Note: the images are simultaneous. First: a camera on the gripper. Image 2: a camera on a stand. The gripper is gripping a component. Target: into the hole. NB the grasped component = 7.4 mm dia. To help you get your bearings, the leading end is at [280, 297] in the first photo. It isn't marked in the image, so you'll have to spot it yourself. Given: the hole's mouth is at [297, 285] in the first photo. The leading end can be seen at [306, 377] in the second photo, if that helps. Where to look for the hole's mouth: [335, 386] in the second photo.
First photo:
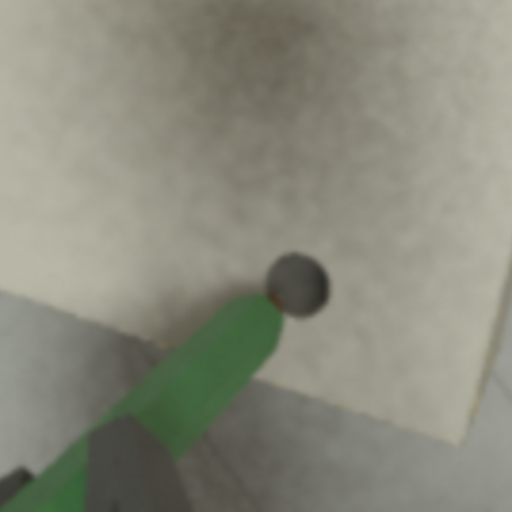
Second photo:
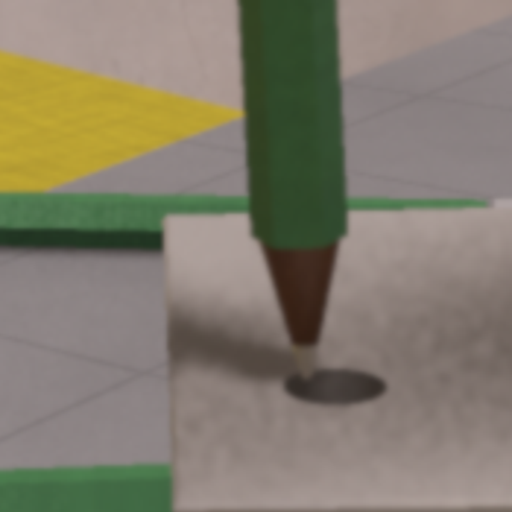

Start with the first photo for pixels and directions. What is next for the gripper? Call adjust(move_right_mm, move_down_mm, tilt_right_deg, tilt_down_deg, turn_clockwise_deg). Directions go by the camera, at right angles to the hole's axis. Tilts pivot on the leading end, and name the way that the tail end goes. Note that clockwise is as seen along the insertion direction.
adjust(2.1, -1.6, 1, -1, 0)
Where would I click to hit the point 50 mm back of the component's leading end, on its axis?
[136, 443]
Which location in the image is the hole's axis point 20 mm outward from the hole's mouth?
[255, 331]
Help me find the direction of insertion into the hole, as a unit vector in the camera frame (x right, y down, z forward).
[0.37, -0.05, 0.93]
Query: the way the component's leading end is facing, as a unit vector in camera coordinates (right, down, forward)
[0.39, -0.06, 0.92]
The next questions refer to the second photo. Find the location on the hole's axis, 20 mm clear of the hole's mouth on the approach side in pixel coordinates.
[326, 132]
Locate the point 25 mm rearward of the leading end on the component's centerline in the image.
[290, 60]
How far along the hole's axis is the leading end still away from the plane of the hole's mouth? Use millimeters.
0.2 mm
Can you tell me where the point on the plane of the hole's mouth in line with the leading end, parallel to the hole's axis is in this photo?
[306, 379]
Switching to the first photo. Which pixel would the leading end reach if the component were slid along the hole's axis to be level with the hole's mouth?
[280, 297]
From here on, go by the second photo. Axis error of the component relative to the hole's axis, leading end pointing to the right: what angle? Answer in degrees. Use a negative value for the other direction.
1
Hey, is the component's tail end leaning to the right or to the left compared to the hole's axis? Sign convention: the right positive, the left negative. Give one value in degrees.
-1
